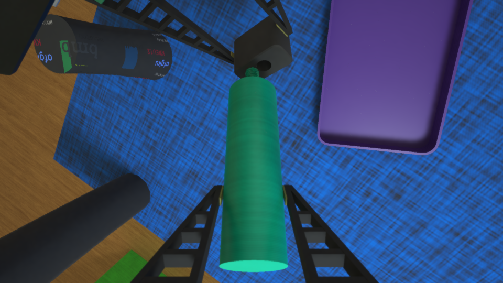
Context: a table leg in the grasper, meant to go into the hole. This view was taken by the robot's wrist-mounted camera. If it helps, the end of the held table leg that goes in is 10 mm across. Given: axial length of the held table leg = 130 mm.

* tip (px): (252, 72)
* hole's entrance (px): (263, 65)
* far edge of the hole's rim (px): (264, 71)
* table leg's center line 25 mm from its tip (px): (252, 97)
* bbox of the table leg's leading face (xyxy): [245, 67, 258, 77]
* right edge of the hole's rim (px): (271, 65)
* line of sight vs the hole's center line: 47°
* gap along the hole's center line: 1 mm
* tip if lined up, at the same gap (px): (263, 67)
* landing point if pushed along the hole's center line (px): (252, 71)
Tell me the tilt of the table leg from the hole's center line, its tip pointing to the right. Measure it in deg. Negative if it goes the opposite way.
1
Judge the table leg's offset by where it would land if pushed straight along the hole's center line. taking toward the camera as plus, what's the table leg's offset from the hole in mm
-5 mm
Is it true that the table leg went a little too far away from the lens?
Yes
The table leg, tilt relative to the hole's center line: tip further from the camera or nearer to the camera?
further
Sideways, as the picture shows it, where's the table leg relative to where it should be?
Too far left
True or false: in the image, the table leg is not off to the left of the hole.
False
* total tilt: 8°
